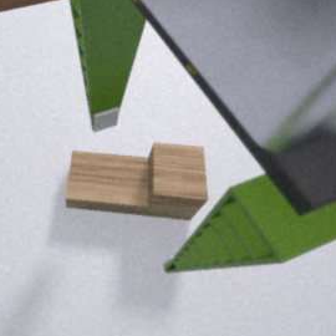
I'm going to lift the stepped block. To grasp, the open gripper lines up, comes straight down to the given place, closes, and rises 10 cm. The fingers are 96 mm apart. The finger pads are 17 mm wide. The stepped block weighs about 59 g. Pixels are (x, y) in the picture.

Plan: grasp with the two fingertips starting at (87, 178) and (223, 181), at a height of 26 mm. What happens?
It's held firmly, and lifts cleanly.
